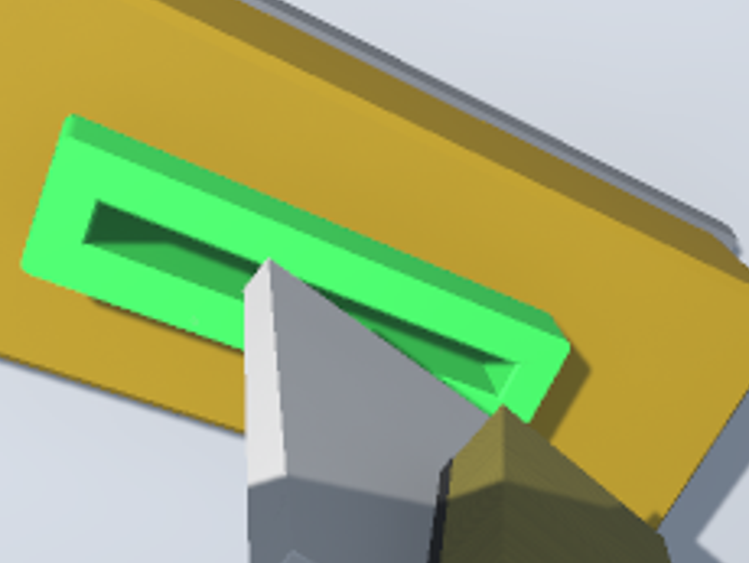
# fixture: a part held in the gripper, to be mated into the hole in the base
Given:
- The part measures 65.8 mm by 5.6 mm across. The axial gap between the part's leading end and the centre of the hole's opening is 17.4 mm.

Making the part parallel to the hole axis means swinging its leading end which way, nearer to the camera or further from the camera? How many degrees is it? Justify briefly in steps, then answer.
If it were straight, the part would be seen about 31° from end-on
It's seen about 26° from end-on
Its back end leans 31 - 26 = 5° nearer to the camera, so its leading end points further from the camera
So: nearer, 5 degrees

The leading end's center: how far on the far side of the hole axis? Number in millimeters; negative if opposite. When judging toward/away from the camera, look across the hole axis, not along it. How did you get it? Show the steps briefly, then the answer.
Leading end at (445, 407), hole at (318, 310)
Gap along the axis ≈ 17.4 mm
Pushed straight in, it lands at (424, 355)
Its miss has a component of 74.9 px further from the camera
Scale that way ≈ 5.95 px/mm
Offset = 74.9 / 5.95 = 12.6 mm
So: +12.6

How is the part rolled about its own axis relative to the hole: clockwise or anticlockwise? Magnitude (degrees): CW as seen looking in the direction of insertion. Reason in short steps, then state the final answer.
Across its leading end, its midline runs from (433, 421) to (457, 393)
Matched to the hole, that would run from (437, 423) to (453, 391)
So it's rolled about 14° clockwise
So: clockwise, 14 degrees

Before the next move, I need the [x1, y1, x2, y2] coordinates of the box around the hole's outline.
[85, 203, 516, 398]

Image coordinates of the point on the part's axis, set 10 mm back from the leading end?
(456, 437)

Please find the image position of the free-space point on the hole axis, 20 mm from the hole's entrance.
(333, 369)

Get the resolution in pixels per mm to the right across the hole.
6.7

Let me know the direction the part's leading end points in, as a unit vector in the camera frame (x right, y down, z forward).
[-0.21, -0.51, 0.83]

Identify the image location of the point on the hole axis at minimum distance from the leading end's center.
(331, 361)
